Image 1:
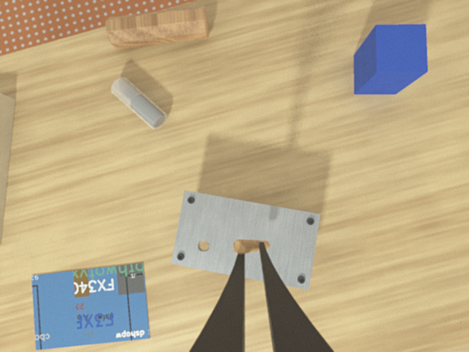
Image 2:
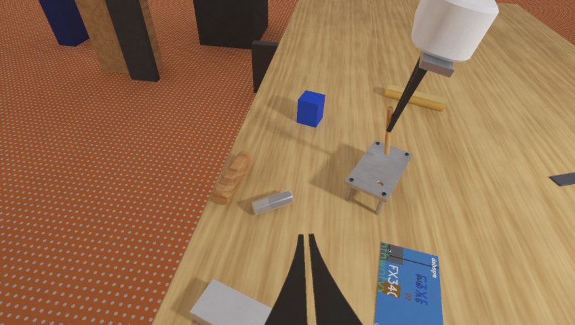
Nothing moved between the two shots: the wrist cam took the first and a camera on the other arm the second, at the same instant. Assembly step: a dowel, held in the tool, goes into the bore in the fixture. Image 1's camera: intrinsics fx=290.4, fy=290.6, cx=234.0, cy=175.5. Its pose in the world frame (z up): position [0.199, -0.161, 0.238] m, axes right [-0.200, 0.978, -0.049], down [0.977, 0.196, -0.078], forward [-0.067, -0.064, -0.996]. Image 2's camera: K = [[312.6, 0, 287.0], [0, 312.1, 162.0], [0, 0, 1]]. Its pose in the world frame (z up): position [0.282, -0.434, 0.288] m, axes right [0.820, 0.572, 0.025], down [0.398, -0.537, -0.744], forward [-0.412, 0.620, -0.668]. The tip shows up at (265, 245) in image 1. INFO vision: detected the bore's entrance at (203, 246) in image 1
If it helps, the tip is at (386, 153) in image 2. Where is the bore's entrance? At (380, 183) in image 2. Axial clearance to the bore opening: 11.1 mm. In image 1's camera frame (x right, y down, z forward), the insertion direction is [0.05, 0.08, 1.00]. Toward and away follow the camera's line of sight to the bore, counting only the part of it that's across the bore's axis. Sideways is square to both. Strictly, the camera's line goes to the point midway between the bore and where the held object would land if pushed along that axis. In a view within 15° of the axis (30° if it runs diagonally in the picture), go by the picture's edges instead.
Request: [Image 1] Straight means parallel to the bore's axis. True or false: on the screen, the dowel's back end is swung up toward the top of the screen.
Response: True

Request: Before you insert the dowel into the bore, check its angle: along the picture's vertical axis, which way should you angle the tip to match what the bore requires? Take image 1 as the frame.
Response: Up

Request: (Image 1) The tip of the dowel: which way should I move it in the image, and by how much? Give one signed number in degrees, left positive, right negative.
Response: 12°

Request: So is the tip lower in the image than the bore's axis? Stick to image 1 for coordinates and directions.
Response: no

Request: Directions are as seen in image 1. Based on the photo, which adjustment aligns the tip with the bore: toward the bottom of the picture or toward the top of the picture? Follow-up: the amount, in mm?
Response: down, 2.6 mm
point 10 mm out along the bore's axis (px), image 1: (200, 248)
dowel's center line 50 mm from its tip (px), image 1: (248, 246)
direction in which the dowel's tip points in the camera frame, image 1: [0.25, 0.22, 0.94]
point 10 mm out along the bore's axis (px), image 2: (382, 176)
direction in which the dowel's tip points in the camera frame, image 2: [0.18, 0.64, 0.75]
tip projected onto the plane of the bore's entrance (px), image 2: (384, 160)
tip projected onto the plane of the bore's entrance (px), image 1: (264, 242)

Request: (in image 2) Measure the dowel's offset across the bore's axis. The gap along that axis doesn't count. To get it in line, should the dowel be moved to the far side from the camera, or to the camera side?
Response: To the camera side, 38.6 mm.

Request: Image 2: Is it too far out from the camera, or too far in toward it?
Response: Too far out from the camera, 38.6 mm.
